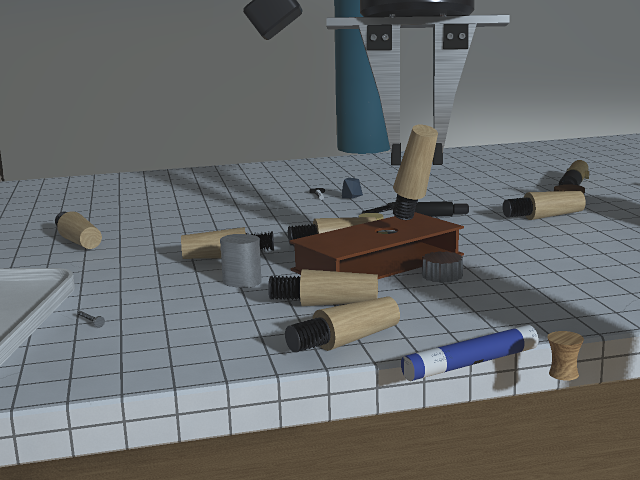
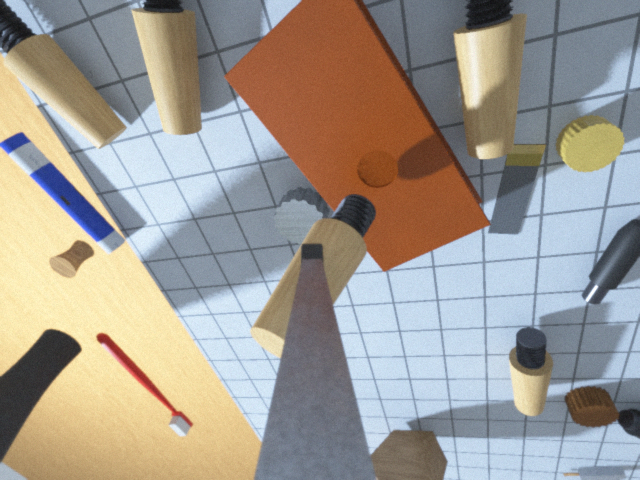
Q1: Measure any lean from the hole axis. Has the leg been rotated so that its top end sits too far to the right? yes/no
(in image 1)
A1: yes
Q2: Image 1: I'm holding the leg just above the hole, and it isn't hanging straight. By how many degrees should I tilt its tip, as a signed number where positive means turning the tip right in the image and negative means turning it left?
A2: 13°
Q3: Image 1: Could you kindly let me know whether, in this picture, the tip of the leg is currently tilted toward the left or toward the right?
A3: The tip is tilted toward the left.
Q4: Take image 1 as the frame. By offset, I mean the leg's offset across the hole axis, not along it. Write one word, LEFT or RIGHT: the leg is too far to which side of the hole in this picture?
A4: RIGHT
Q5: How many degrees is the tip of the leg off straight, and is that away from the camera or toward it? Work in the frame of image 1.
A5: 17°, away from the camera
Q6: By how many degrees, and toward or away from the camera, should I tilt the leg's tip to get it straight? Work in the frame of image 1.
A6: 17 degrees, toward the camera.
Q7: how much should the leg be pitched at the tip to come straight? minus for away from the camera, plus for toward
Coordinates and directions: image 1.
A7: +17°
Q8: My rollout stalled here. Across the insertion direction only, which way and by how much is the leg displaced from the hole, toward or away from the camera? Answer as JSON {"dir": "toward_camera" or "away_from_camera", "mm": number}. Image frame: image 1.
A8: {"dir": "toward_camera", "mm": 5.4}
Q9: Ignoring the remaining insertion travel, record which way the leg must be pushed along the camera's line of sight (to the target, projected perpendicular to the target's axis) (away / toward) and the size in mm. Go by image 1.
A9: Away, 5.4 mm
